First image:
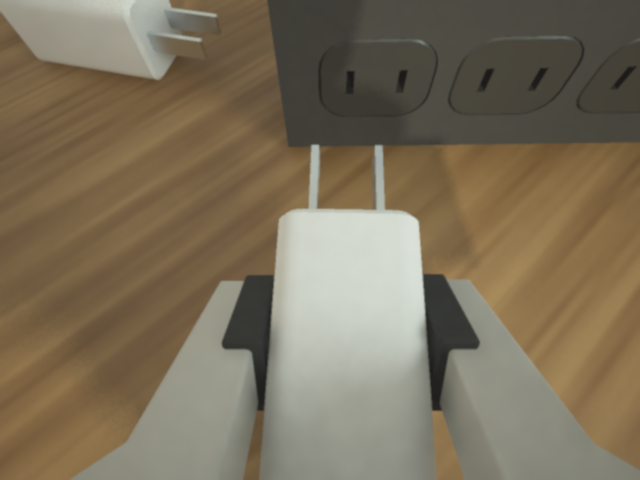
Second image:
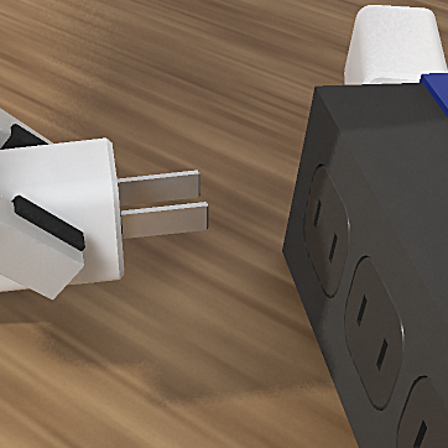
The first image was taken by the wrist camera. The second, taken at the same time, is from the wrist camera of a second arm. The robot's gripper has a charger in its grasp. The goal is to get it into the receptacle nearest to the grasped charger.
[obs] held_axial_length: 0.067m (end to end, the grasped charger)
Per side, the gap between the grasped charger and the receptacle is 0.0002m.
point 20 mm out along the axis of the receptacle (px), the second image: (232, 233)
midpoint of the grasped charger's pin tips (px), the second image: (203, 199)
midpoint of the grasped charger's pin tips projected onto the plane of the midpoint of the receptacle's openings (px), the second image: (318, 195)
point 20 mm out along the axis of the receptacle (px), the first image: (381, 144)
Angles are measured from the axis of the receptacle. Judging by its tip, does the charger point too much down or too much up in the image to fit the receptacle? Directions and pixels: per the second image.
up
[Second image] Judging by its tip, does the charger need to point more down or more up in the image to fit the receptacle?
down
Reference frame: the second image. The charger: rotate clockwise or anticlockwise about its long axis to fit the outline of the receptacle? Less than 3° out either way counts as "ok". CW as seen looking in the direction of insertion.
ok
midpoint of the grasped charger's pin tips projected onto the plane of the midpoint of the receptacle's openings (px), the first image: (343, 70)
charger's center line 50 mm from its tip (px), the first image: (344, 417)
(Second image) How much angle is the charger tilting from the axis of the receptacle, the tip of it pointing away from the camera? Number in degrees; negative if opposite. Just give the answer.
-5
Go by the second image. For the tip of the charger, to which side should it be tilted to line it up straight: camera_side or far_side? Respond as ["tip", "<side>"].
["tip", "far_side"]
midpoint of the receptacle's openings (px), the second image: (325, 230)
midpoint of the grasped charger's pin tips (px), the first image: (346, 152)
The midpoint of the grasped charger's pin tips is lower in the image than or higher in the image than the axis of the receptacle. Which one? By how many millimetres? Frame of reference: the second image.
higher, 7.6 mm
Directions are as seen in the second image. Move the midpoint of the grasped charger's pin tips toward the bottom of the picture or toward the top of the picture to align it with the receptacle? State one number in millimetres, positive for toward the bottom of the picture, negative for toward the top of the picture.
7.6
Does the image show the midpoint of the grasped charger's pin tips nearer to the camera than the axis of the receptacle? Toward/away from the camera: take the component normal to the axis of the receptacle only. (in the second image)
no
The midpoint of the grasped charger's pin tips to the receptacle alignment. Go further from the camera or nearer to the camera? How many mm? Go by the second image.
nearer, 4.7 mm
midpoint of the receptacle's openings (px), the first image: (375, 82)
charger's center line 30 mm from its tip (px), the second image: (67, 214)
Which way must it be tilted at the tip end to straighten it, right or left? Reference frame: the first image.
left
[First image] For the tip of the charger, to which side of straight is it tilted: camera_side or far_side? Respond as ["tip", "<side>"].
["tip", "camera_side"]
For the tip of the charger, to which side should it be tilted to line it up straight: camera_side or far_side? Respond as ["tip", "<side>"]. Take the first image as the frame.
["tip", "far_side"]
